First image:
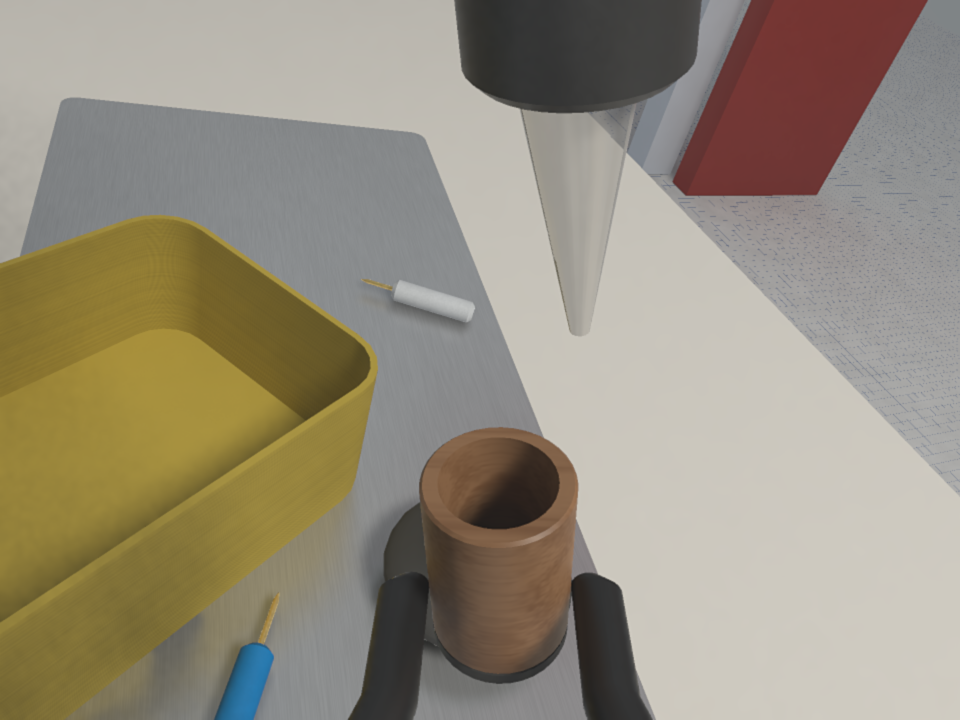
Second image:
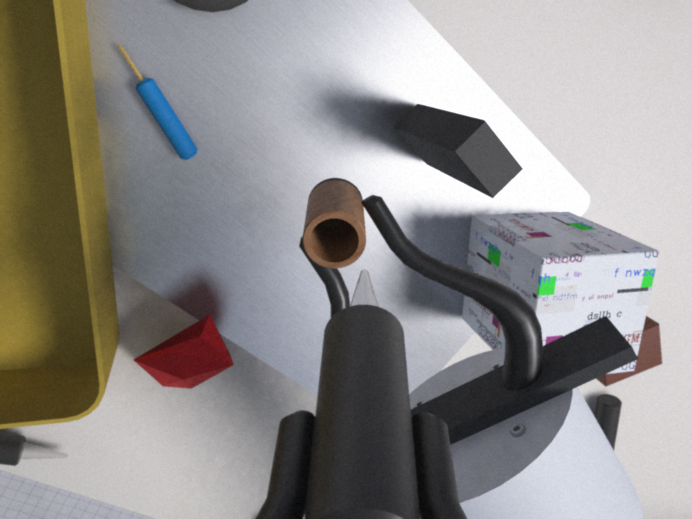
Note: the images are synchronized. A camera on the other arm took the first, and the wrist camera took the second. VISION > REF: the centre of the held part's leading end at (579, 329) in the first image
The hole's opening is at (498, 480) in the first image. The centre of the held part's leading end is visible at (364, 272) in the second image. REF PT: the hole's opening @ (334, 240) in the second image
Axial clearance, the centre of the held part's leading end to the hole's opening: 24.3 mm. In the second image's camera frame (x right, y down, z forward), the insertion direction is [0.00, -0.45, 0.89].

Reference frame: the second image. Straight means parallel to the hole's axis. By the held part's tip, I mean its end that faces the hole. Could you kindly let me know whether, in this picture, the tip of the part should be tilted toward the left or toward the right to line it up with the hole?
The tip should be tilted toward the left.
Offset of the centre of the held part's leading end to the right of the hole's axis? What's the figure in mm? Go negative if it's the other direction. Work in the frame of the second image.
8
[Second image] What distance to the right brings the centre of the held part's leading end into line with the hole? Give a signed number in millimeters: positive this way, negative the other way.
-8
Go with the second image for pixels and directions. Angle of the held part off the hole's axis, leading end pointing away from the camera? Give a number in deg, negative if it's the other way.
-4
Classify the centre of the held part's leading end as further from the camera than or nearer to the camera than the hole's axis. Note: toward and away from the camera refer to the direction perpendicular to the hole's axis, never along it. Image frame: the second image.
Nearer
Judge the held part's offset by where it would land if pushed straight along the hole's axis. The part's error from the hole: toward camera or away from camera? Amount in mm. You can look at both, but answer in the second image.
Toward camera, 2 mm.
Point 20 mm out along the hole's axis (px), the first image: (496, 349)
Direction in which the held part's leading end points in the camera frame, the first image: [0.09, 0.75, 0.66]
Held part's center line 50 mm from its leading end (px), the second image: (363, 416)
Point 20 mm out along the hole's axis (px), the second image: (333, 272)
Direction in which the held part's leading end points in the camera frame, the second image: [0.03, -0.51, 0.86]
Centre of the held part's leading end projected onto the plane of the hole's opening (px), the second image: (361, 233)
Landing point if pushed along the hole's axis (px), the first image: (568, 495)
